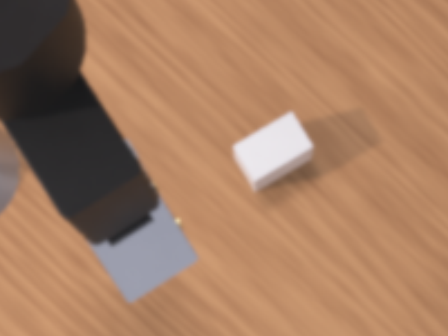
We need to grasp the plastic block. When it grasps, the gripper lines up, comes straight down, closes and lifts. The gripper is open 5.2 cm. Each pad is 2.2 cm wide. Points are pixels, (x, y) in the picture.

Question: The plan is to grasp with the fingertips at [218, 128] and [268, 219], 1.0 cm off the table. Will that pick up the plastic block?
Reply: Yes.
